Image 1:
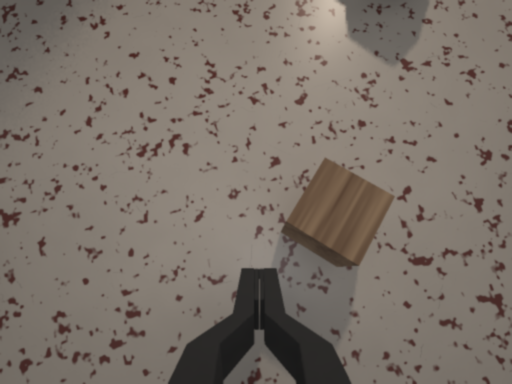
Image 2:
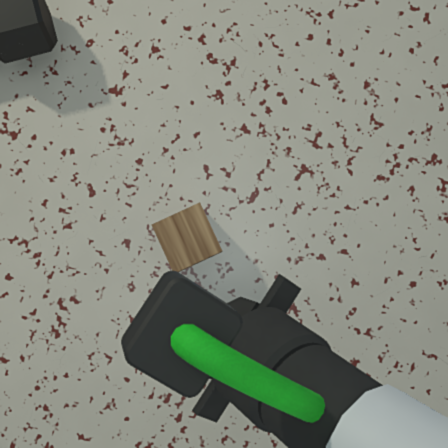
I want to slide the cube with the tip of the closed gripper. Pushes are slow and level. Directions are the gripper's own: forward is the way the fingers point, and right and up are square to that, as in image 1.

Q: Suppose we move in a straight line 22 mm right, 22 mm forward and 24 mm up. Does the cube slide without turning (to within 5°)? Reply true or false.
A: false

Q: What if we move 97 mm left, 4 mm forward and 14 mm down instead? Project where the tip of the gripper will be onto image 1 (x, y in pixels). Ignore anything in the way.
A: (61, 299)

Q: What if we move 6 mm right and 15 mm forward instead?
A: (271, 260)

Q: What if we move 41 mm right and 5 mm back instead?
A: (353, 291)

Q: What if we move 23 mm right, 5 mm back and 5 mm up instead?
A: (311, 283)

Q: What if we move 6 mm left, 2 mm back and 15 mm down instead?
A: (246, 309)
